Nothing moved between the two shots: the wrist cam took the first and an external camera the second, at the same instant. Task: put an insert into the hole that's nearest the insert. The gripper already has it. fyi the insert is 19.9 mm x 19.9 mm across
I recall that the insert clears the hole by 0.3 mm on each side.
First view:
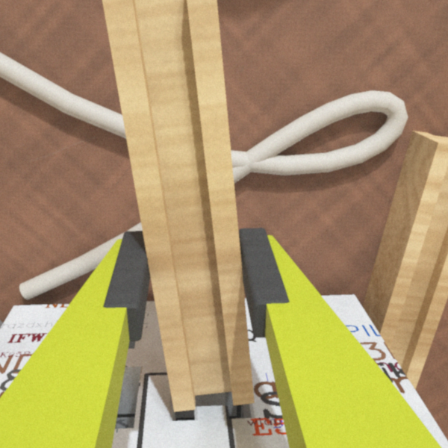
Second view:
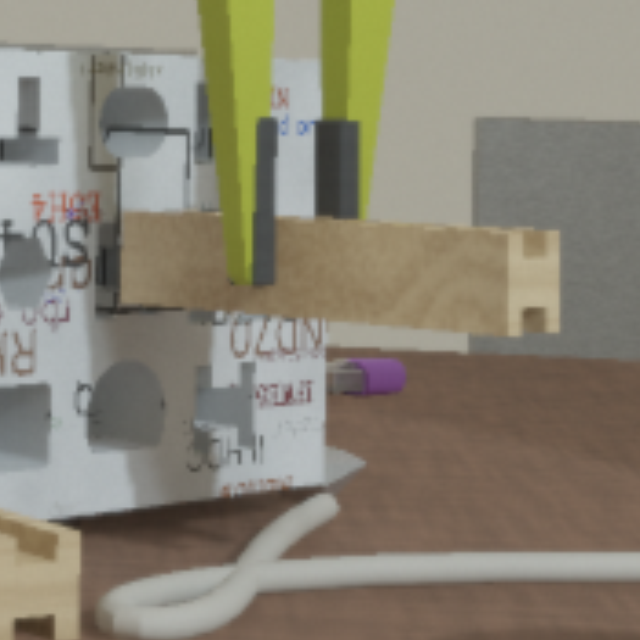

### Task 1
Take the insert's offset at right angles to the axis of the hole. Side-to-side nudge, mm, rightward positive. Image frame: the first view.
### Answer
-0.7 mm
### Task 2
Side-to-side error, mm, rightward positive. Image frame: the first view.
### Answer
0.7 mm
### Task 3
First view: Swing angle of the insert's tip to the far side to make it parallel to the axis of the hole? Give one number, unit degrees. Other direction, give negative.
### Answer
-1
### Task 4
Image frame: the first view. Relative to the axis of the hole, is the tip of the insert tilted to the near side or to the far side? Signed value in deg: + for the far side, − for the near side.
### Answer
1
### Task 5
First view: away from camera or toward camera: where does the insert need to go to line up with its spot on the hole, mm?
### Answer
away from camera, 3.6 mm
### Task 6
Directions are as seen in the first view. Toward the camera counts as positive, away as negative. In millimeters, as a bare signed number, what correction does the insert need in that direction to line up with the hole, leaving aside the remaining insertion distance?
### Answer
-3.6
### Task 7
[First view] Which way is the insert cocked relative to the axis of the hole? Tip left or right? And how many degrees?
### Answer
right, 6°
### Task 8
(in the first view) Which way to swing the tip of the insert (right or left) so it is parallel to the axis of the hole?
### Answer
left
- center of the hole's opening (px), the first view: [210, 392]
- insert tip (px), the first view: [212, 381]
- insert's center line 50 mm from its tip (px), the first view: [188, 202]
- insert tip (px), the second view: [149, 255]
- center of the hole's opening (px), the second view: [130, 269]
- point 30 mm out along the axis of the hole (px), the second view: [232, 281]
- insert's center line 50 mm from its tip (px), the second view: [343, 269]
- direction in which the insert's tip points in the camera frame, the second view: [-0.71, 0.02, 0.70]
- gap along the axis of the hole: 6.2 mm
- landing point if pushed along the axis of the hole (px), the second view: [128, 253]
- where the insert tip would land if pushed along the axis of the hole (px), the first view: [212, 400]
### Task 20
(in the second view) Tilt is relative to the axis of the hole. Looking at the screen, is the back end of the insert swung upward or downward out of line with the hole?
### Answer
upward
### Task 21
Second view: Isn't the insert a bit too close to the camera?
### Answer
Yes
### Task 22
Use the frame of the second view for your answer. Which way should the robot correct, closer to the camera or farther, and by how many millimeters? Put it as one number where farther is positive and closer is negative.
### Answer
+0.9 mm
